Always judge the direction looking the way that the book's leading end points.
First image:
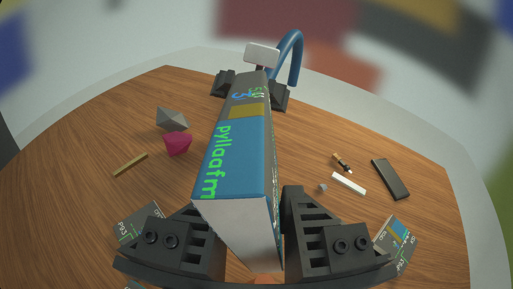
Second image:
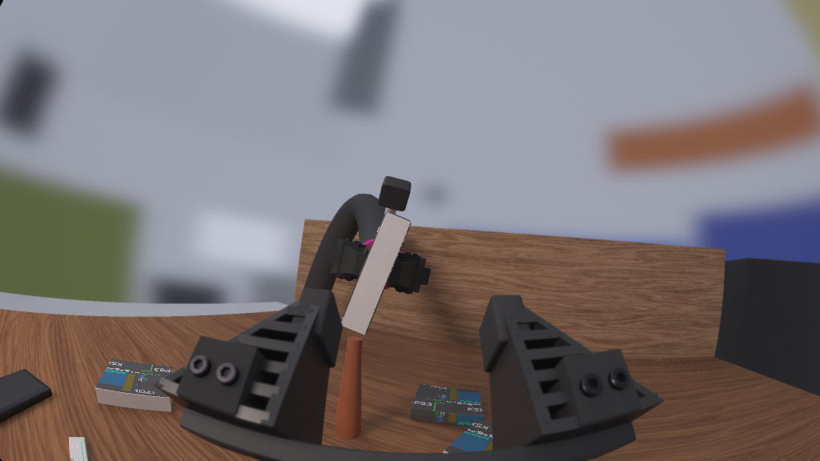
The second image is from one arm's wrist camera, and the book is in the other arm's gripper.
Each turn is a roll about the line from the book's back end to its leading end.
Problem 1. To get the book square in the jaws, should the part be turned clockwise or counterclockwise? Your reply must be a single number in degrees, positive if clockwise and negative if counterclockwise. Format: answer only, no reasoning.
+10

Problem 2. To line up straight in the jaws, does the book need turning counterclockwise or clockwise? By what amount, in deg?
clockwise, 10°

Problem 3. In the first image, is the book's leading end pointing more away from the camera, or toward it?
away
